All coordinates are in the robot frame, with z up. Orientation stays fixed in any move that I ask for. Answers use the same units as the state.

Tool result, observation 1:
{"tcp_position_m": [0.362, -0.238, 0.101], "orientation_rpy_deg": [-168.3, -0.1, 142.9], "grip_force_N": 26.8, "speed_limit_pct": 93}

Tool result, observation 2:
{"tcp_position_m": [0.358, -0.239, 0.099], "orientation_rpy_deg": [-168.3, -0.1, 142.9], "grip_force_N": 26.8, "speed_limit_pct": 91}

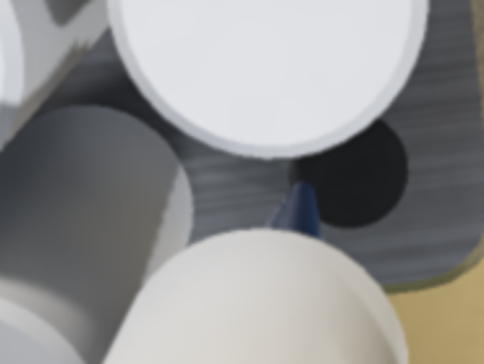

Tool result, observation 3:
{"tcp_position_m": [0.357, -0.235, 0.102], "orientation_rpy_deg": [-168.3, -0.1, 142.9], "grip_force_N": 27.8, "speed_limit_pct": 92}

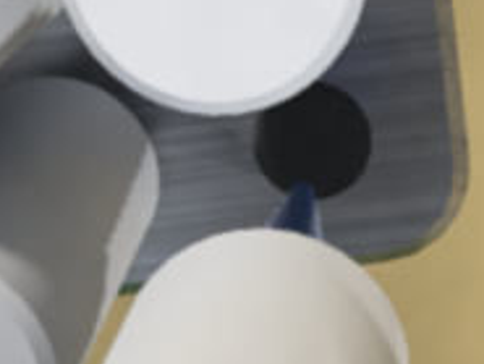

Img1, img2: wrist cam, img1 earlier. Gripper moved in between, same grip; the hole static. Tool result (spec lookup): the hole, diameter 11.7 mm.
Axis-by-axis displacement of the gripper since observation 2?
[-0.001, 0.004, 0.003]
